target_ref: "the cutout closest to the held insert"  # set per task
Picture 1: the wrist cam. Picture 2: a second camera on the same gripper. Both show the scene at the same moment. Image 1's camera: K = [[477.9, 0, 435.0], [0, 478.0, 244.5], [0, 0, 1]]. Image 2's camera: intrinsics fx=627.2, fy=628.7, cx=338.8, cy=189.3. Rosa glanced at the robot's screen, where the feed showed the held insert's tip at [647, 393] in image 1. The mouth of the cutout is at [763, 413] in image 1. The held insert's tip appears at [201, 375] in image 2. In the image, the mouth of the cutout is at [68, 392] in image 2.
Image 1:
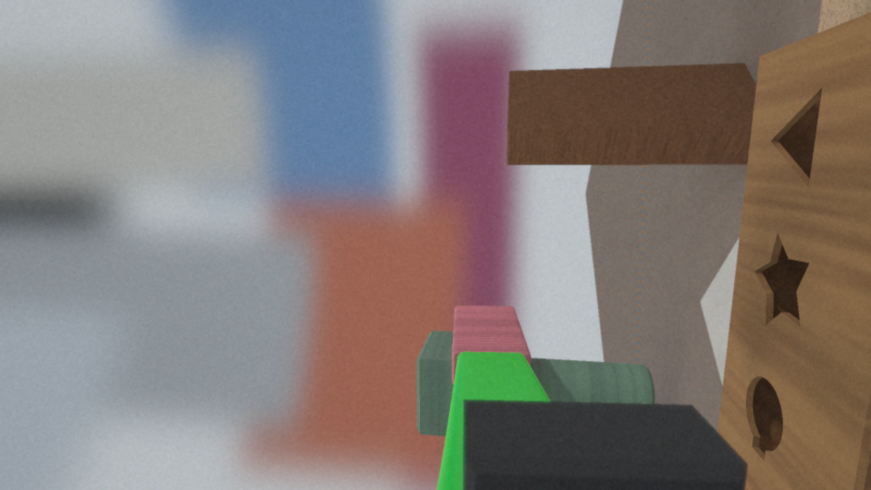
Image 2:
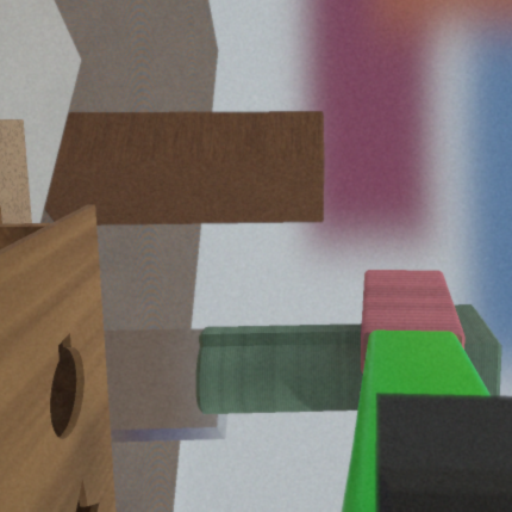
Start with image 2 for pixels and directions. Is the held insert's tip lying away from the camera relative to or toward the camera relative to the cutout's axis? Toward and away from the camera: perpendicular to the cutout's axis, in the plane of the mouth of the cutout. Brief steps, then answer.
Image 2: tip at [201, 375], cutout at [68, 392]
Image 1: tip at [647, 393], cutout at [763, 413]
Let g be the gap along the axis, d the offset away from image 2's camera, and s the offset downward in image 2
s ≈ -2.4 mm
In image 2 it looks 24.0 mm out along the axis: 0.94 g + 0.35 d = 24.0
In image 1 it looks -2.6 mm across the axis (down is positive): -0.81 d - 0.59 s = -2.6
Solving: g = 23.7 mm, d = 5.0 mm
Answer: away

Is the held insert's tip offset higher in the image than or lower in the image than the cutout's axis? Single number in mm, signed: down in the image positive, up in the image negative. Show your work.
Tip at [201, 375], cutout at [68, 392]
Gap along the axis ≈ 23.8 mm
Pushed straight in, it lands at [79, 378]
Its miss has a component of 13.2 px up in the image
Scale that way ≈ 5.5 px/mm
Offset = 13.2 / 5.5 = 2.4 mm
Answer: -2.4
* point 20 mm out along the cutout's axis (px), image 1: [670, 406]
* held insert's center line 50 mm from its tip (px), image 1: [448, 380]
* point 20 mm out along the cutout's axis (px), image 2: [176, 389]
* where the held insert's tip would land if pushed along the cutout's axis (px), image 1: [751, 400]
